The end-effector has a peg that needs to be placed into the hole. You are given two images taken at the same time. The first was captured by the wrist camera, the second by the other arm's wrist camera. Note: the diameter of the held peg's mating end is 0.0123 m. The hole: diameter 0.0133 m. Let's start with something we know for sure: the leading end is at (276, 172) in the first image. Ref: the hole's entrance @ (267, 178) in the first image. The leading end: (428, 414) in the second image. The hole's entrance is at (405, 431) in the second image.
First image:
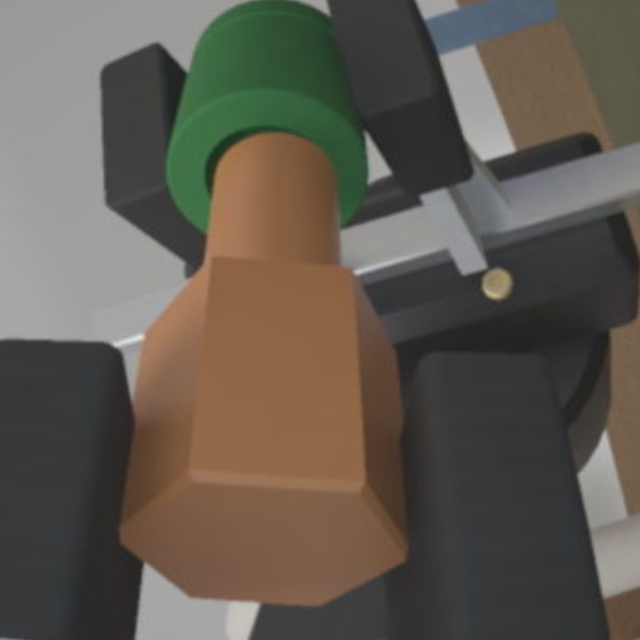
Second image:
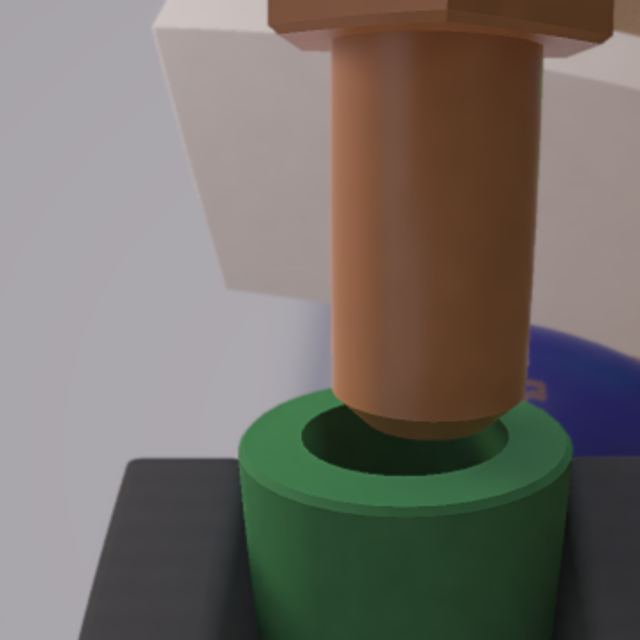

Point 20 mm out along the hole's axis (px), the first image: (256, 314)
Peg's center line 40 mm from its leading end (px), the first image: (265, 516)
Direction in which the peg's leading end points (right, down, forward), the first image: [0.03, -0.74, 0.67]
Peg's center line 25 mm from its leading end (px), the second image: (438, 14)
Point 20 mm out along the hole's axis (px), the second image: (405, 109)
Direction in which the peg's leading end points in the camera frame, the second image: [-0.02, 0.91, 0.41]
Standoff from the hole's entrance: 0.8 mm
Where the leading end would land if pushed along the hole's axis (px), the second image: (427, 426)
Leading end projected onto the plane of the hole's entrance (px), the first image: (276, 167)

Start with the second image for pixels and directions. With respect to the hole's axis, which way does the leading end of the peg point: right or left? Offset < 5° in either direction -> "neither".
neither

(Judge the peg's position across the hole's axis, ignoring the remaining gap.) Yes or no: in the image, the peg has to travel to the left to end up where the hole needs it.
Yes

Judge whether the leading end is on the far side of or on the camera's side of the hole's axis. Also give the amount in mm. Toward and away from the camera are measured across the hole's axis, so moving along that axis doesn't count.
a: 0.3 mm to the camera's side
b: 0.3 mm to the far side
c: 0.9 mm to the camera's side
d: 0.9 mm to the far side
d

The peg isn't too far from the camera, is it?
Yes, it is.

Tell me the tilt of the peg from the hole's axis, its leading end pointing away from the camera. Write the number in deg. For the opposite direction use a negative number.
0

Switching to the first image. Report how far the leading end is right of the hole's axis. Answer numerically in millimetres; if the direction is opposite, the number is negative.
0.9

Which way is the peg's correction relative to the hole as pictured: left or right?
Left
